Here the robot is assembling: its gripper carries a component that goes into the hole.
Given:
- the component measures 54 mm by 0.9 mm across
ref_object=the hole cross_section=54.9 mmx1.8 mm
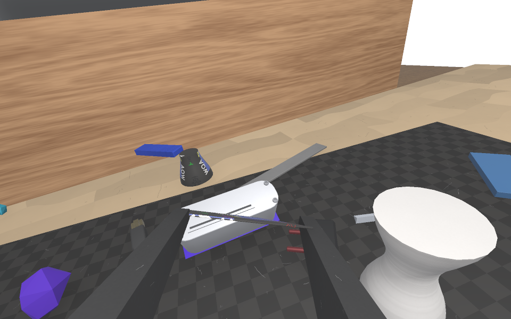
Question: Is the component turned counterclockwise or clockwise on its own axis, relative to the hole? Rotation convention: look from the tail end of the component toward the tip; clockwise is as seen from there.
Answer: Clockwise
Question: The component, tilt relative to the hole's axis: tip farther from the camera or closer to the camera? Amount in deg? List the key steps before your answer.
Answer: Tip at (224, 214)
50 mm back along its center line: (237, 217)
If it were straight, that would be at (216, 181)
The difference has a component of 35.9 px closer to the camera
At about 1.52 px/mm, that's 35.9 / 1.52 = 23.6 mm
Its tail end leans asin(23.6 / 50) = 28° that way, so its tip points farther from the camera
So: Farther, 28°
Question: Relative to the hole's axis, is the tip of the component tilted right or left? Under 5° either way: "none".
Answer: Left
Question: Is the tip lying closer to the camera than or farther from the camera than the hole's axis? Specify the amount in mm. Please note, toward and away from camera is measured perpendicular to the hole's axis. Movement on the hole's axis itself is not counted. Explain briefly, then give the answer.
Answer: Tip at (224, 214), hole at (221, 216)
Gap along the axis ≈ 14.4 mm
Pushed straight in, it lands at (225, 221)
Its miss has a component of 5.9 px closer to the camera
Scale that way ≈ 1.1 px/mm
Offset = 5.9 / 1.1 = 5.4 mm
So: Closer, 5.4 mm
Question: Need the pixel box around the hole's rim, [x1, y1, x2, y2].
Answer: [190, 204, 250, 229]
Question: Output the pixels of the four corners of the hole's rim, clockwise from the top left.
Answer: (190, 227), (250, 204), (250, 206), (190, 229)
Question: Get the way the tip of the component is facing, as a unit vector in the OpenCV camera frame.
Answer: [-0.30, 0.18, 0.94]
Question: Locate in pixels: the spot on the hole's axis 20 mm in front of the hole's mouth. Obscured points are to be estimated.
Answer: (218, 206)
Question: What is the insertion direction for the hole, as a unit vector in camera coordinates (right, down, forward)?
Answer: [-0.03, 0.59, 0.81]
